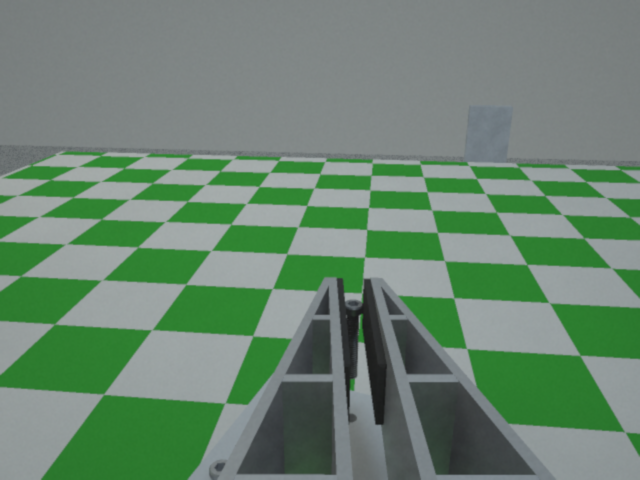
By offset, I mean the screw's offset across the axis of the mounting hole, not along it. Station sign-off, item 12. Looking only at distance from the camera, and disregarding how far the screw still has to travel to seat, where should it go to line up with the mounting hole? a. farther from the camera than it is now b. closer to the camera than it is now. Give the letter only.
b

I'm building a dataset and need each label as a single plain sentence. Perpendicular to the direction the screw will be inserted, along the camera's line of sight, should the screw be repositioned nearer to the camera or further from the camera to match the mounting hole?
It should be repositioned nearer to the camera.

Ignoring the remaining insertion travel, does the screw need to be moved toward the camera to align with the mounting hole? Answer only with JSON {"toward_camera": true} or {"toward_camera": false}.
{"toward_camera": true}
